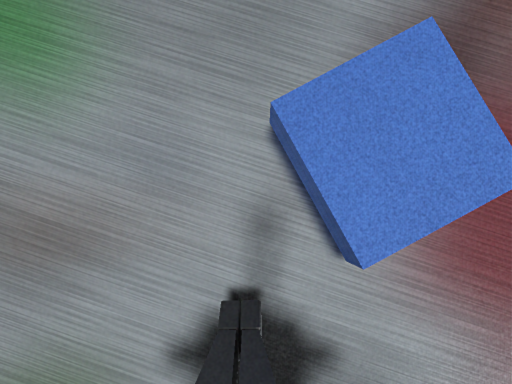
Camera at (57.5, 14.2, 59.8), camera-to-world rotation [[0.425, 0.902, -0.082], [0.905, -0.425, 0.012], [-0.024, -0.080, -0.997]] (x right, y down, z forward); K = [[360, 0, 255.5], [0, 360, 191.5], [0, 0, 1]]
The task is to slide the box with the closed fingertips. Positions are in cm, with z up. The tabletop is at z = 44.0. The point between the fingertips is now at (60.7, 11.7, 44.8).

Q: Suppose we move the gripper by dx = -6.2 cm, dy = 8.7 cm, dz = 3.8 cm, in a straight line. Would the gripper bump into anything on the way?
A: Yes

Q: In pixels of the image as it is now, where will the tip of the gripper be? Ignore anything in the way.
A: (398, 52)

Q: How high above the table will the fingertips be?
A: 4.6 cm
